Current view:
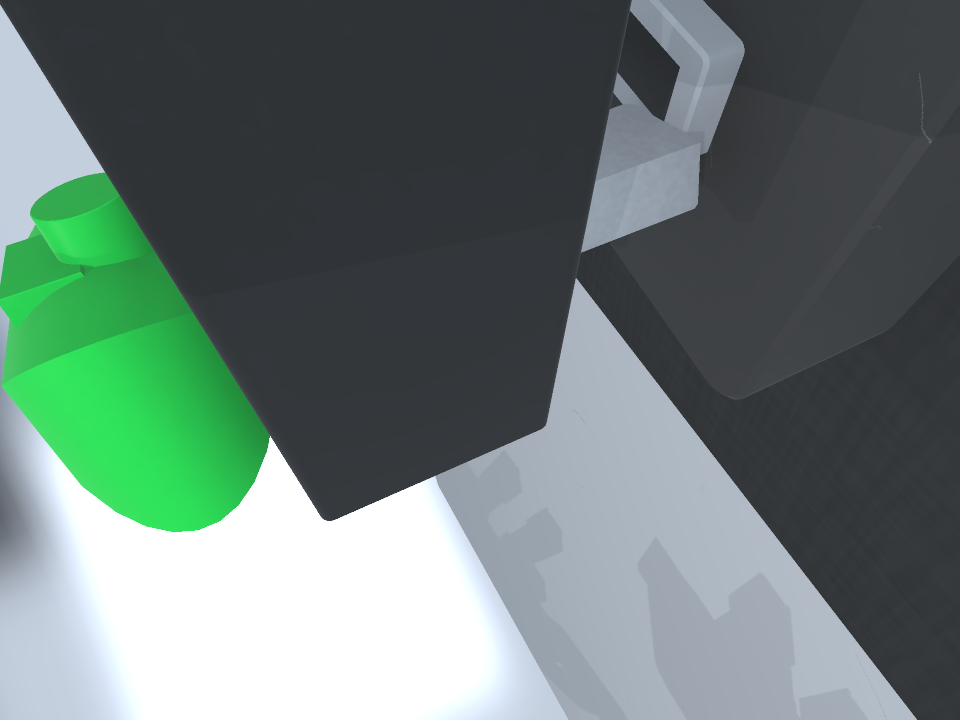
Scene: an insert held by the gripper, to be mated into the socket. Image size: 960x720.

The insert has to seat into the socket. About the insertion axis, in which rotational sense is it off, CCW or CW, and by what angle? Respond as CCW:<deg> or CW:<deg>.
CCW:22
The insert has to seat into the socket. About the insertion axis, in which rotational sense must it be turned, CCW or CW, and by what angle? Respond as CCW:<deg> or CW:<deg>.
CW:22
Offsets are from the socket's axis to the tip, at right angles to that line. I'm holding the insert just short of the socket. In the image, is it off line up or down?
down
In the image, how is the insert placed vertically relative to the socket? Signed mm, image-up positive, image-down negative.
-9.7 mm
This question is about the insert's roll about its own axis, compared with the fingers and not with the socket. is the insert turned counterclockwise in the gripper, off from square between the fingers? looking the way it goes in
yes
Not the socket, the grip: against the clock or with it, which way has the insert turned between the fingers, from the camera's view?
against
